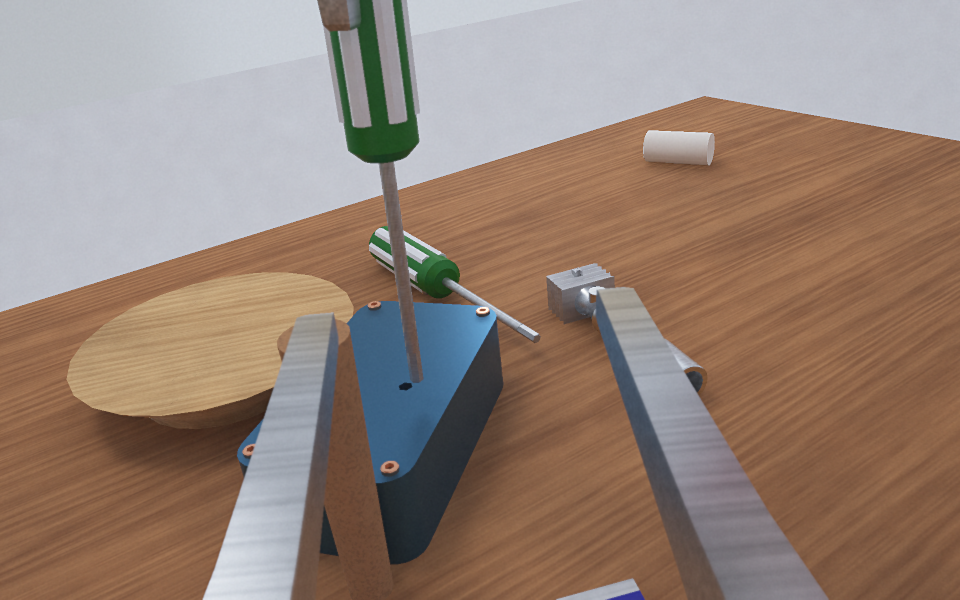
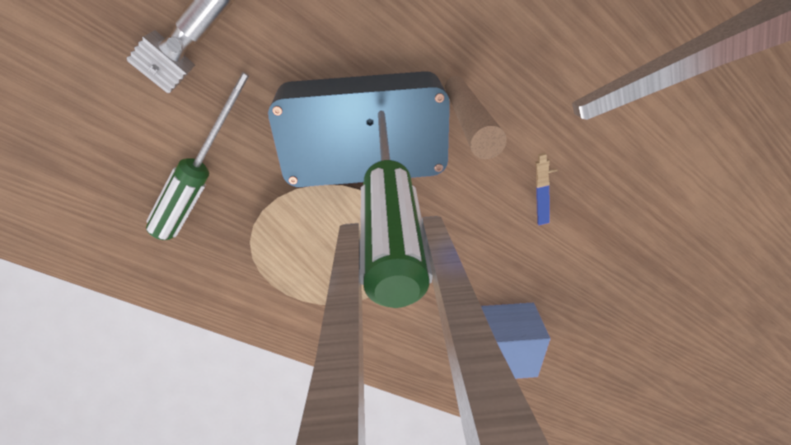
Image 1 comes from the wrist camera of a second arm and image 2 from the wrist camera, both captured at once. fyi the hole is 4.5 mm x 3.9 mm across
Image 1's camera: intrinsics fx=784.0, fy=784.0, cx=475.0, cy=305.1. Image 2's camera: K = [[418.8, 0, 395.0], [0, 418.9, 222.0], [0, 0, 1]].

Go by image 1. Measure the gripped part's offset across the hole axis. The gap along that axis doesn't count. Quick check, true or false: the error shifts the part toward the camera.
True
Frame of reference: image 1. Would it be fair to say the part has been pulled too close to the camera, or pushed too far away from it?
pulled
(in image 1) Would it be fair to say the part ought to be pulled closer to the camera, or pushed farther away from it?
pushed
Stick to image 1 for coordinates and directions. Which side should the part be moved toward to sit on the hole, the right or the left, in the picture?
left
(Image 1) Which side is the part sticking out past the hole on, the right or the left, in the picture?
right
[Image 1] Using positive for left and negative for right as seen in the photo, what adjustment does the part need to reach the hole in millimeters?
+3.6 mm
